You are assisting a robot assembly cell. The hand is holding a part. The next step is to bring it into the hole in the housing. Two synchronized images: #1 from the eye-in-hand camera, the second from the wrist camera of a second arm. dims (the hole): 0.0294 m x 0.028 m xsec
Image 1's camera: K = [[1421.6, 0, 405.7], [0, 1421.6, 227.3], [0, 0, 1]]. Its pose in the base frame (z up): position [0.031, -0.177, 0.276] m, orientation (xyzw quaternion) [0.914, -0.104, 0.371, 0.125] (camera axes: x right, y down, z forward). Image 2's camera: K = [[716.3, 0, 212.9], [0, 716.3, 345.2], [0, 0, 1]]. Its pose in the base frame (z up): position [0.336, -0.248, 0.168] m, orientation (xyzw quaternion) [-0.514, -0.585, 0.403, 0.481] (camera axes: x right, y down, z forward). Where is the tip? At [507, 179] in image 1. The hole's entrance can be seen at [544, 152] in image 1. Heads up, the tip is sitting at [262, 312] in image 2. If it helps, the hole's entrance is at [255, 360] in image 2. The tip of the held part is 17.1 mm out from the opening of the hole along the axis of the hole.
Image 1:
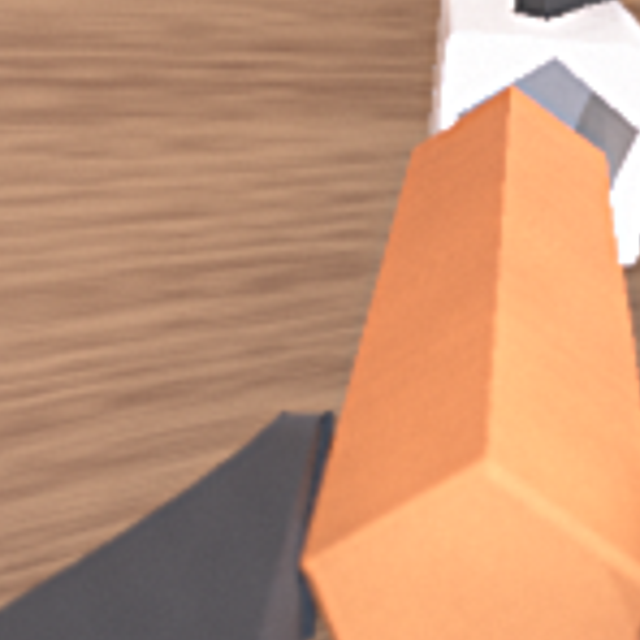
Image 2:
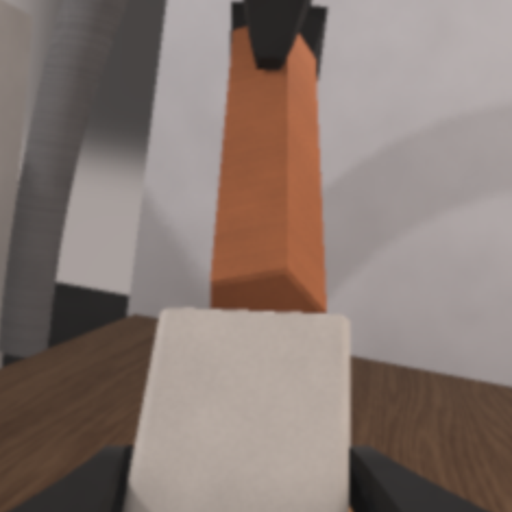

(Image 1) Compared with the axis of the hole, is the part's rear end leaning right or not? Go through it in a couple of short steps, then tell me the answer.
Tip at [507, 179]
50 mm back along its center line: [499, 322]
If it were straight, that would be at [532, 303]
The difference has a component of 36.3 px left
At about 8.91 px/mm, that's 36.3 / 8.91 = 4.1 mm
Its rear end leans asin(4.1 / 50) = 5° that way, so its tip points right
So: no
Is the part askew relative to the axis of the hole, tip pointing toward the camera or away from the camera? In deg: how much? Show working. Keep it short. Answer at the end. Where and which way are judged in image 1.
Tip at [507, 179]
50 mm back along its center line: [499, 322]
If it were straight, that would be at [532, 303]
The difference has a component of 11.2 px away from the camera
At about 8.3 px/mm, that's 11.2 / 8.3 = 1.3 mm
Its rear end leans asin(1.3 / 50) = 1° that way, so its tip points toward the camera
So: 1° toward
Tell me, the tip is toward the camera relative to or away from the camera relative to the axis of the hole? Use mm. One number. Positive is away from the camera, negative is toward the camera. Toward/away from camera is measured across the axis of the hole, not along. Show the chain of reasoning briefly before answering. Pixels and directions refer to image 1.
Image 1: tip at [507, 179], hole at [544, 152]
Image 2: tip at [262, 312], hole at [255, 360]
Let g be the gap along the axis, d the offset away from image 1's camera, and s the offset to the right in image 1
s ≈ -6.3 mm
In image 1 it looks 2.3 mm out along the axis: 0.27 g + 0.96 d + 0.05 s = 2.3
In image 2 it looks 10.8 mm out along the axis: 0.84 g + 0.14 d + 0.52 s = 10.8
Solving: g = 17.1 mm, d = -2.1 mm
So: -2.1
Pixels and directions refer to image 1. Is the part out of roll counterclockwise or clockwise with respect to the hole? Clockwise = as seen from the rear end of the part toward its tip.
counterclockwise
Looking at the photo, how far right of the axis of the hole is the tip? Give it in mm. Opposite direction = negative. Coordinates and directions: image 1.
-6.3
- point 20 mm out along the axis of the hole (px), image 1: [555, 188]
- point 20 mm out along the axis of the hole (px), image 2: [263, 283]
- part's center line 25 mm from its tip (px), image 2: [264, 235]
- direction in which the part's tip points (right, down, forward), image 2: [-0.06, 0.79, -0.61]
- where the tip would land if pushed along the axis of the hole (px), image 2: [256, 377]
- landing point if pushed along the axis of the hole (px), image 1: [502, 149]
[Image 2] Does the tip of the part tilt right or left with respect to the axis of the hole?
right
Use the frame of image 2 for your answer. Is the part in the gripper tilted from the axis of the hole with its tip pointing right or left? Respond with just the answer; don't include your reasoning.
right
